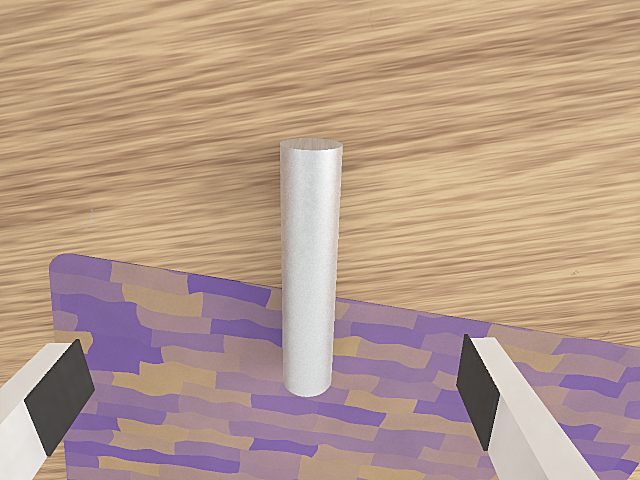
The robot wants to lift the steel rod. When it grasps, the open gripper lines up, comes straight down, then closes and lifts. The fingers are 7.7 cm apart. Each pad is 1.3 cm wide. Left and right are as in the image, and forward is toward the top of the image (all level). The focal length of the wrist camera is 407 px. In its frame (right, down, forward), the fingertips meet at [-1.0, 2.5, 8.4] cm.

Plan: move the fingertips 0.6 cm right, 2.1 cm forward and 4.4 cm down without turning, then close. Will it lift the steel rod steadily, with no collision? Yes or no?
No

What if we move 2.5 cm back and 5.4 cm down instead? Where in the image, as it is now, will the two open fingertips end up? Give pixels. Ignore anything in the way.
[183, 316] and [401, 313]

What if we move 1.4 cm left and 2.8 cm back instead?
[54, 460] and [381, 456]

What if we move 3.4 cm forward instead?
[42, 212] and [487, 206]
